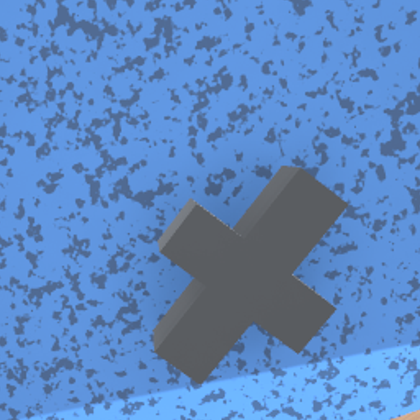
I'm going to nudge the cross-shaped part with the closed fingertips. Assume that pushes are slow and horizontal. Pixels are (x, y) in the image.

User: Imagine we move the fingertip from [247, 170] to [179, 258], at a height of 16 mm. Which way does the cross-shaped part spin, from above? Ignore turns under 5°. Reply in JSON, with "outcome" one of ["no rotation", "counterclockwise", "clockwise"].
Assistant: {"outcome": "counterclockwise"}
